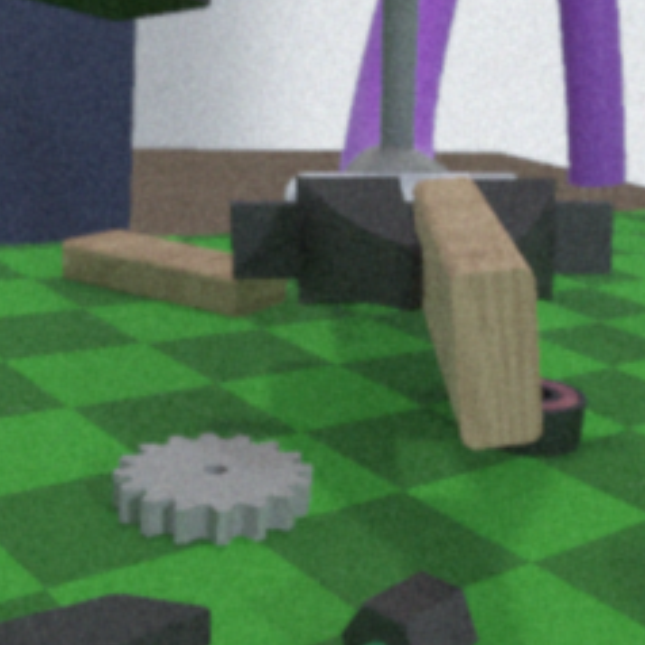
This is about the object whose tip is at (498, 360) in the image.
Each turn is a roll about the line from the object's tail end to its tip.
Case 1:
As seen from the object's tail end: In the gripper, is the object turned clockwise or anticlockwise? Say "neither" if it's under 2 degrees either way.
Clockwise
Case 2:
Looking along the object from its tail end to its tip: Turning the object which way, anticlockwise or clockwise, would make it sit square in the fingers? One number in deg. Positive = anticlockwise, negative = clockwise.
6
